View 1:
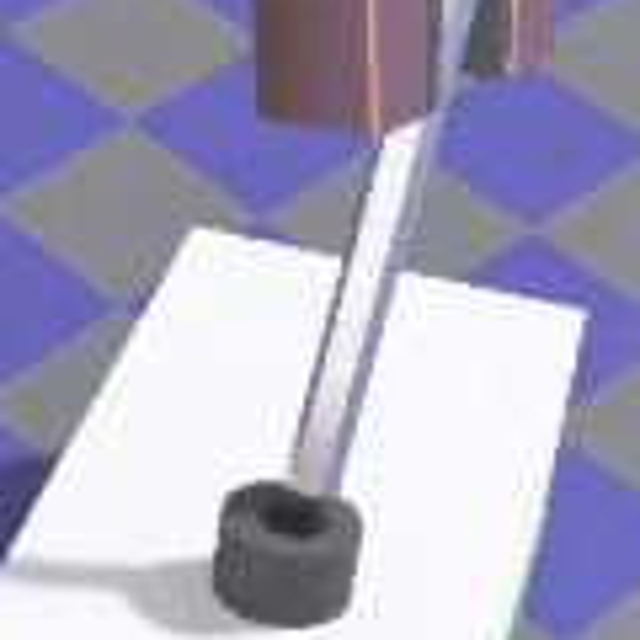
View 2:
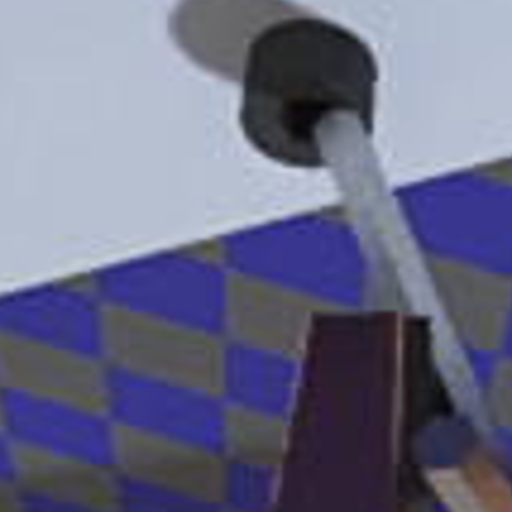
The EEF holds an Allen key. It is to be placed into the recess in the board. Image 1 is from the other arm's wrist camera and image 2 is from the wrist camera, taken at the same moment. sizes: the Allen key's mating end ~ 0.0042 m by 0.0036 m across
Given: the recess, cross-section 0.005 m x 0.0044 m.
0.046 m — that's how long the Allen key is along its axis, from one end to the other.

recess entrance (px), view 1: [292, 517]
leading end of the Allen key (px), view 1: [308, 493]
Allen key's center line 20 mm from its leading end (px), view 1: [384, 217]
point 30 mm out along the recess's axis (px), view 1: [354, 122]
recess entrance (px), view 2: [306, 122]
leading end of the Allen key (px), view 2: [337, 126]
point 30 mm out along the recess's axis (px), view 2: [274, 441]
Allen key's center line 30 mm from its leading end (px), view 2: [459, 409]
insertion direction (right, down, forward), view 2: [0.01, -0.81, 0.58]
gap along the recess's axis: 0.7 mm
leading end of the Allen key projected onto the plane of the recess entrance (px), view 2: [338, 119]
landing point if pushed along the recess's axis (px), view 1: [307, 502]

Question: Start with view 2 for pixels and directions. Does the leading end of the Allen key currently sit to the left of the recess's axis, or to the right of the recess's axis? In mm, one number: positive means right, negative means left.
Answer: 2.4

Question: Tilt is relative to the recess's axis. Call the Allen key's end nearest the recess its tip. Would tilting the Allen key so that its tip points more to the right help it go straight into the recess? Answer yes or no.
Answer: yes

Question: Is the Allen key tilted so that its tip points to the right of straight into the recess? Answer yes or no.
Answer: no

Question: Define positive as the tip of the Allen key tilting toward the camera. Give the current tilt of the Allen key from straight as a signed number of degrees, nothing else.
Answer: -7.0

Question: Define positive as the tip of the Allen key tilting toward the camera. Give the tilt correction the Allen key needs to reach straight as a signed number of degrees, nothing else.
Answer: 7.0

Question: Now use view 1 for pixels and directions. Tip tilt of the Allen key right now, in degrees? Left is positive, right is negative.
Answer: +6.3°

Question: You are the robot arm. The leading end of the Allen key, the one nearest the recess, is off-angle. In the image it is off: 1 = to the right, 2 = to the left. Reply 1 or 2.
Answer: 2
